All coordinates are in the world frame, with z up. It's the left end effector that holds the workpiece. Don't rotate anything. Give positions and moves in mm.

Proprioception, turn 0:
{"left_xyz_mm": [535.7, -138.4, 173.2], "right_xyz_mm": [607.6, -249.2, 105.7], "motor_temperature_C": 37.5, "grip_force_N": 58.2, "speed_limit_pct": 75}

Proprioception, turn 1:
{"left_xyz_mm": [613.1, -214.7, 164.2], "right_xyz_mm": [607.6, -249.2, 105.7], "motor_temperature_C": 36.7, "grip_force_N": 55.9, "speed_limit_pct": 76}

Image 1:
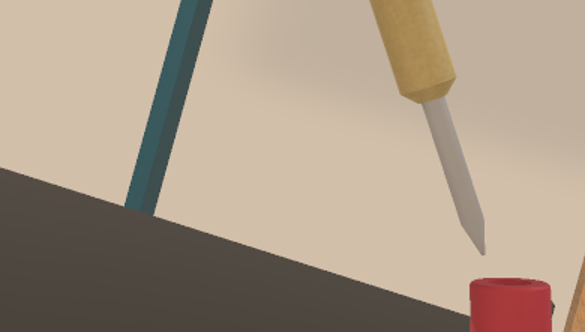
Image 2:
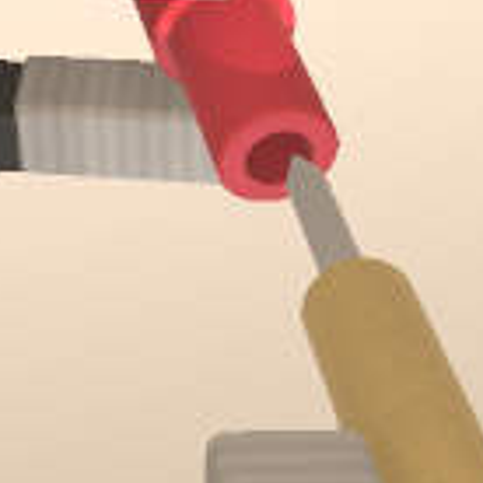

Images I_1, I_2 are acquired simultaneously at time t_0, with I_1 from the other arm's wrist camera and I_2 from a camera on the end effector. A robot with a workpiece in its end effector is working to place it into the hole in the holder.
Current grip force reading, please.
55.9 N

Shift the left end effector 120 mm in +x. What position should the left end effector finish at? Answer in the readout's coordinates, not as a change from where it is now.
[733.1, -214.7, 164.2]

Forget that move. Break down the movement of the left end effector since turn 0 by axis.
[77.4, -76.3, -9.0]

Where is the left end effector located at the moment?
[613.1, -214.7, 164.2]
